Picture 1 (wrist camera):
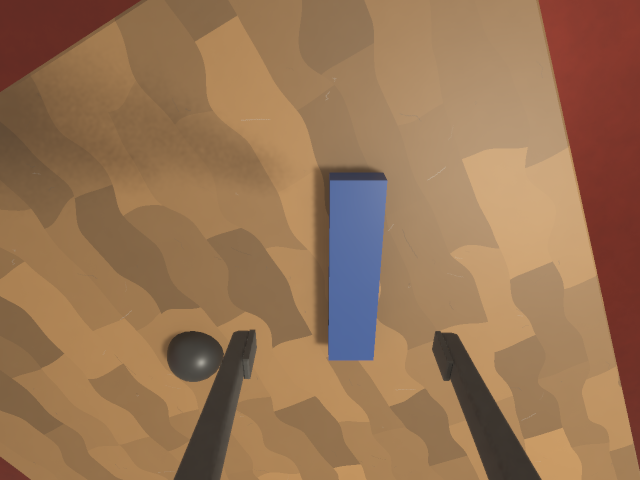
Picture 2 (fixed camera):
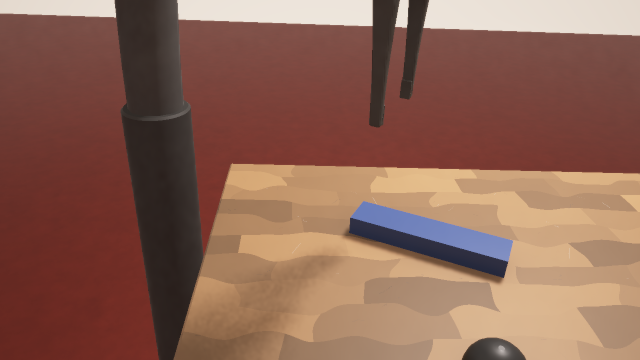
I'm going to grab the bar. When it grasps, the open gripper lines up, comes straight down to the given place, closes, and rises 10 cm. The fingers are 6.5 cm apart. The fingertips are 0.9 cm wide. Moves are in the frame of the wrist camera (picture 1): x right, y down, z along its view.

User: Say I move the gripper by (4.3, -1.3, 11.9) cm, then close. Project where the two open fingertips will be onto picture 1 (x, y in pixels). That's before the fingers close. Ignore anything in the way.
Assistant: (348, 273) and (445, 274)

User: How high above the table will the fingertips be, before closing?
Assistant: 1.1 cm

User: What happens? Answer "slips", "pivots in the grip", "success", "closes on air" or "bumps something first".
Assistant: bumps something first

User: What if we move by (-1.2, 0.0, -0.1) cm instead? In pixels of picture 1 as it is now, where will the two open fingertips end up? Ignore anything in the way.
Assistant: (224, 338) and (401, 340)

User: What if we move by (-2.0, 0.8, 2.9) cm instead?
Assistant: (221, 339) and (368, 341)
